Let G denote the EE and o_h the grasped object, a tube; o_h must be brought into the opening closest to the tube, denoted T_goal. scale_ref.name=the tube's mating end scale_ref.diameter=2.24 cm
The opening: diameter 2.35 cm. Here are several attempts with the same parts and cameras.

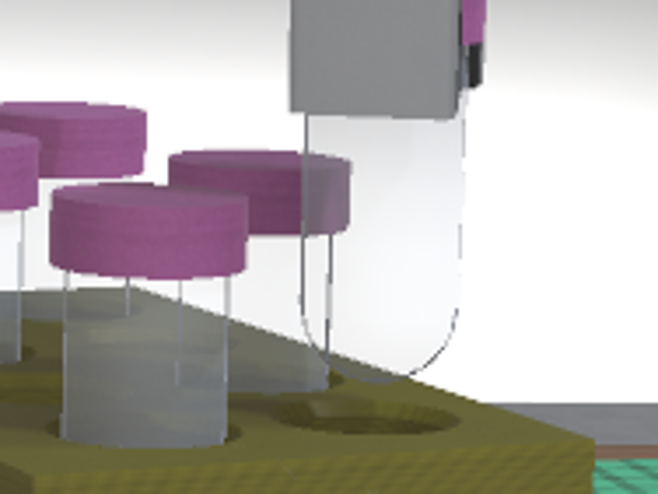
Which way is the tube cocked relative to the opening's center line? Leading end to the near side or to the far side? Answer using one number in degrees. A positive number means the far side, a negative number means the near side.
1
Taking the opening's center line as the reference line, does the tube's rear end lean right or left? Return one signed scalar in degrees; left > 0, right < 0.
1
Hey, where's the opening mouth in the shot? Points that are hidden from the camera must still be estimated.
[364, 417]
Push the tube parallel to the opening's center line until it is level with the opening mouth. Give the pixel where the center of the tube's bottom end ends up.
[376, 415]
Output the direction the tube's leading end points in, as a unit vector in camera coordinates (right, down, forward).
[-0.02, 0.96, 0.26]
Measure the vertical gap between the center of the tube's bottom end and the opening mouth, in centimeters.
0.50

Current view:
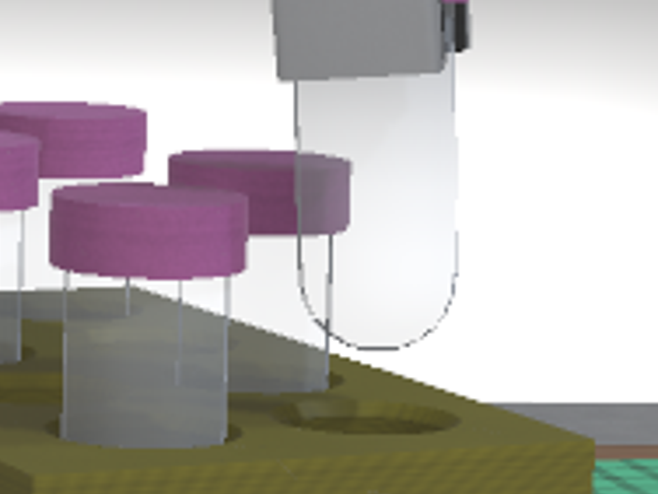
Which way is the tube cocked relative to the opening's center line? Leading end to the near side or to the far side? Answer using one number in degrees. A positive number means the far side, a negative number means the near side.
-3
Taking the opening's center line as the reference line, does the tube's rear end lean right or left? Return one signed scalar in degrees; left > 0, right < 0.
4
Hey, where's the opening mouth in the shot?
[364, 417]
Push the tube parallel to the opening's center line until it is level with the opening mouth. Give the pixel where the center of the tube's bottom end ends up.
[377, 416]
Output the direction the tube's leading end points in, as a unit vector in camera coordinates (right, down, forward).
[0.03, 0.98, 0.18]
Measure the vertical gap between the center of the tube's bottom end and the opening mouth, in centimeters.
0.94

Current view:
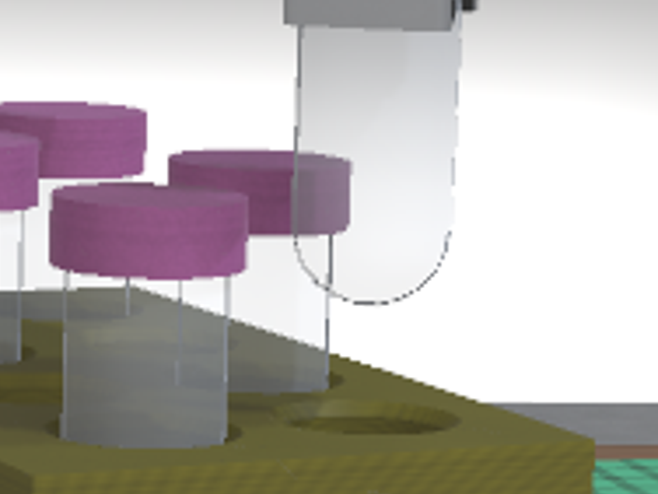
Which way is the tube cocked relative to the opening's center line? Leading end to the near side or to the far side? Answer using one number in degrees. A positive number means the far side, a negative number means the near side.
0
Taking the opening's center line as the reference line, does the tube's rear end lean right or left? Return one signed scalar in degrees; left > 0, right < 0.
0
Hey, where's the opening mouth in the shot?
[364, 417]
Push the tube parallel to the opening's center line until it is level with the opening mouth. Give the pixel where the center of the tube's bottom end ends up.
[364, 417]
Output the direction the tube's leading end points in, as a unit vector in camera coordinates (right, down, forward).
[-0.03, 0.97, 0.24]
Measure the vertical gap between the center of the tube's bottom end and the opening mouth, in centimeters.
1.61

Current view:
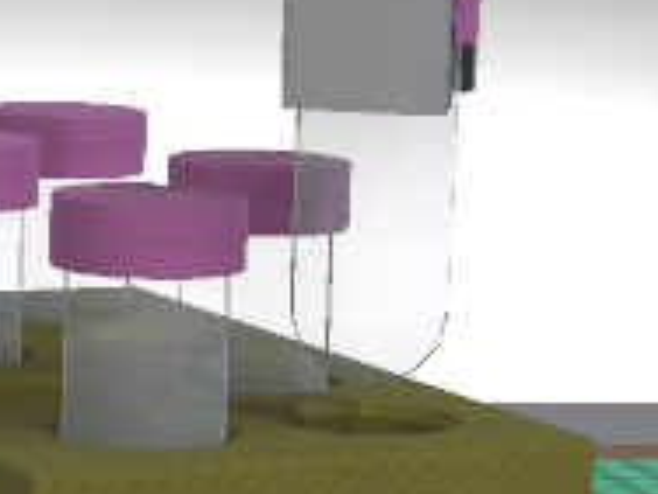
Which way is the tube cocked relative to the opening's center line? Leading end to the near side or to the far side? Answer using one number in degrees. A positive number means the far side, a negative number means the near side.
0
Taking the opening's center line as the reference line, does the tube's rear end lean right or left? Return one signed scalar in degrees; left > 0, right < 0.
0
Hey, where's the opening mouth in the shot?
[364, 417]
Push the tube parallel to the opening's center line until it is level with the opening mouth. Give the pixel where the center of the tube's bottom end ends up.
[365, 417]
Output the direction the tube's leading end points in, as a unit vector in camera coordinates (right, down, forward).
[-0.03, 0.97, 0.23]
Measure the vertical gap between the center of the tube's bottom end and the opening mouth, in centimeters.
0.49
